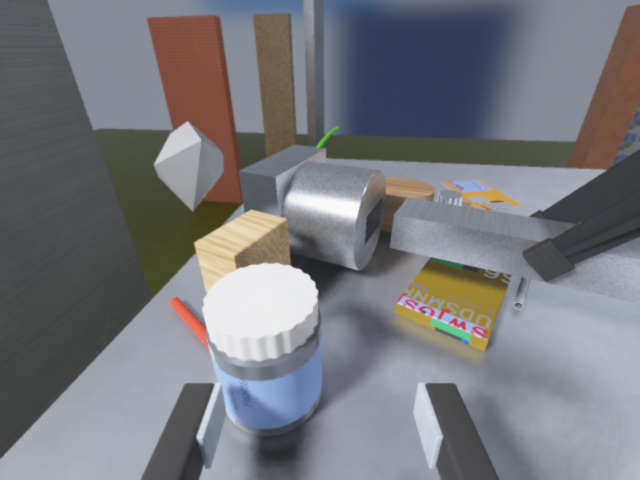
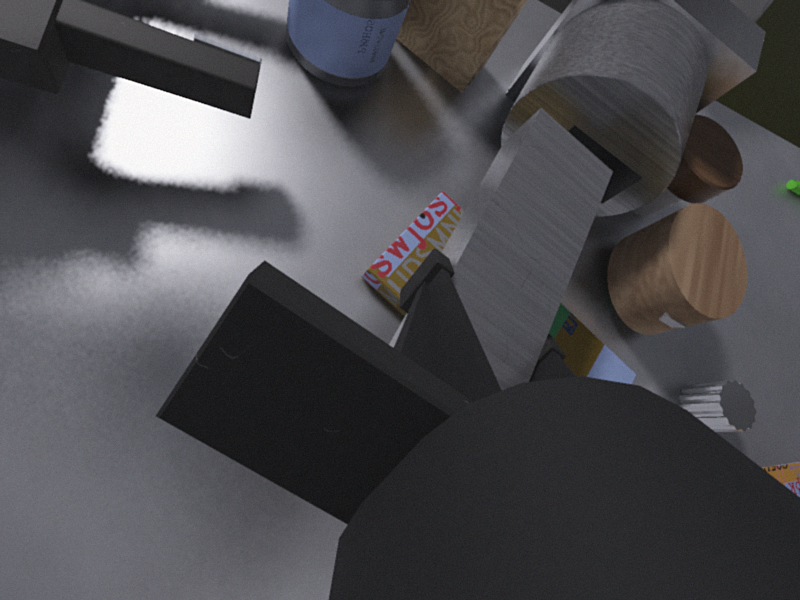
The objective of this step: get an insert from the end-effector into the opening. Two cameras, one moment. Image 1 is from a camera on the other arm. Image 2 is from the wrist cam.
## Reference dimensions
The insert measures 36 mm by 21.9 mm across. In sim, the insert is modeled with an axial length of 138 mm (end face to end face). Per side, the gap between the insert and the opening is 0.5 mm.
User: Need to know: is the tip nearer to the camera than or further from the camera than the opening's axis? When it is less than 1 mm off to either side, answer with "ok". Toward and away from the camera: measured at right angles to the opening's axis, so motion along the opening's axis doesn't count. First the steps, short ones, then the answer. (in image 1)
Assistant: Image 1: tip at [399, 221], opening at [373, 220]
Image 2: tip at [556, 156], opening at [589, 167]
Let g be the gap along the axis, d the offset away from image 1's camera, and s the offset downward in image 1
s ≈ -2.6 mm
In image 1 it looks 15.9 mm out along the axis: 0.97 g + 0.24 d = 15.9
In image 2 it looks -12.7 mm across the axis (right is positive): 0.61 d - 0.79 s = -12.7
Solving: g = 22.4 mm, d = -24.2 mm
Final answer: Nearer

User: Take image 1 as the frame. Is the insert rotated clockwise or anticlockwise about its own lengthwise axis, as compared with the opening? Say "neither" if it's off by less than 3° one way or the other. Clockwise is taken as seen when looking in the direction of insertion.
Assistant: Clockwise

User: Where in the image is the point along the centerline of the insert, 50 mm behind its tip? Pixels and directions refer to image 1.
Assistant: [483, 237]

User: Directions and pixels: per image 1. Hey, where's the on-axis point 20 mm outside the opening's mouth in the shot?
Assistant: [400, 225]

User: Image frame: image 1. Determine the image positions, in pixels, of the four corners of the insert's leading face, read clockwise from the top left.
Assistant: [407, 197], [403, 226], [389, 247], [394, 214]

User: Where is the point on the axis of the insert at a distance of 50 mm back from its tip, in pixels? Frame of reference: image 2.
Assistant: [508, 254]

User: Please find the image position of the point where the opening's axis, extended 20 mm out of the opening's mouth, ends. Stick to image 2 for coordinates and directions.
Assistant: [575, 199]

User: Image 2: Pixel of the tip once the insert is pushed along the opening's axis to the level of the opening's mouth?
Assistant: [574, 119]

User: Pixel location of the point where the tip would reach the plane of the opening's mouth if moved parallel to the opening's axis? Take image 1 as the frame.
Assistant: [365, 215]
